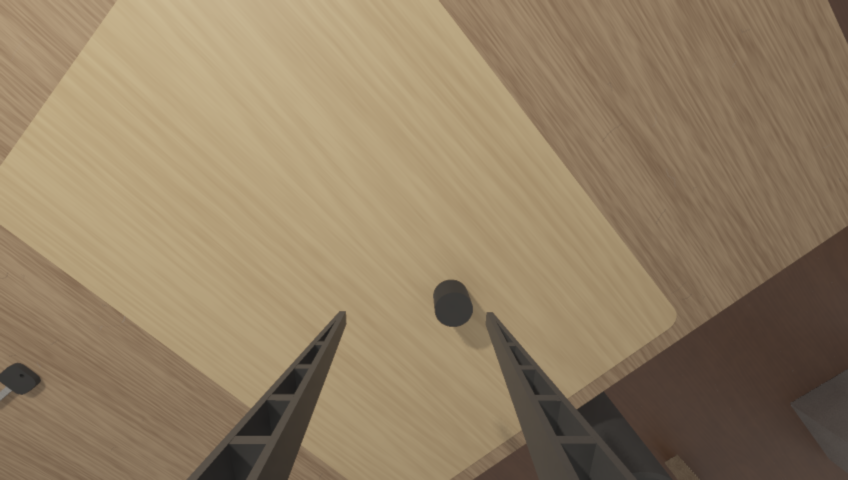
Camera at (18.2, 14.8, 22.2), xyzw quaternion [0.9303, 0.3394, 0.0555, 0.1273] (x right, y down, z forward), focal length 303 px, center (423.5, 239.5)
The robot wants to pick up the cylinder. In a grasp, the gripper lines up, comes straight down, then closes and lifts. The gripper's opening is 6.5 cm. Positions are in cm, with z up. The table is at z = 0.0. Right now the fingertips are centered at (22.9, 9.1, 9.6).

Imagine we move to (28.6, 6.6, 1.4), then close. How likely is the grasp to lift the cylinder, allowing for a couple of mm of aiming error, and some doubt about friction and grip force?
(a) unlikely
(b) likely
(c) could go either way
a

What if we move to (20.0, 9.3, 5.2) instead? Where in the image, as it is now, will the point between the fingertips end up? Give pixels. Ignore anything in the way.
(382, 246)

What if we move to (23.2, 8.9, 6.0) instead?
(419, 290)

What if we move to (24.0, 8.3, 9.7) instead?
(424, 343)

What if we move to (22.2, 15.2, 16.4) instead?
(580, 267)
